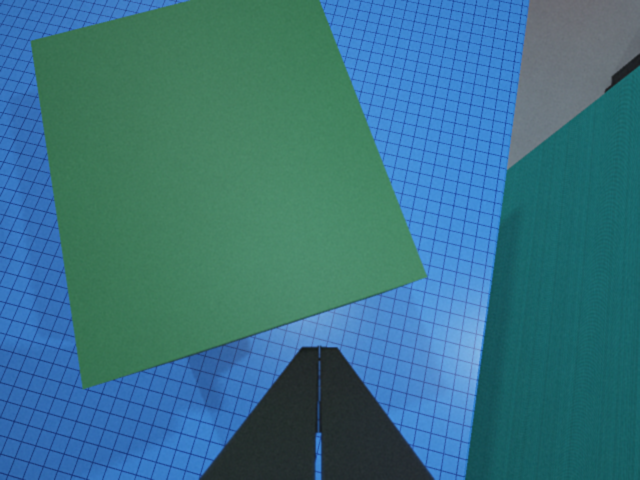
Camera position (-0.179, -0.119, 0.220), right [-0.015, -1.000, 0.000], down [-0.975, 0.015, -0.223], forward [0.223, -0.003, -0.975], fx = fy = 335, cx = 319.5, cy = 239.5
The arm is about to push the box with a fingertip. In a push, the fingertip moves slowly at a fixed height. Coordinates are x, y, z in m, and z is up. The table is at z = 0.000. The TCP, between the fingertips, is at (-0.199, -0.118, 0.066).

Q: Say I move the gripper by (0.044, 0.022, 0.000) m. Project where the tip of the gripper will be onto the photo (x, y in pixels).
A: (270, 264)

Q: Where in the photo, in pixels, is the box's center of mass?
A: (238, 190)

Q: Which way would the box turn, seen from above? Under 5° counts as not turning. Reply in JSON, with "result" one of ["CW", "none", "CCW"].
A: {"result": "none"}
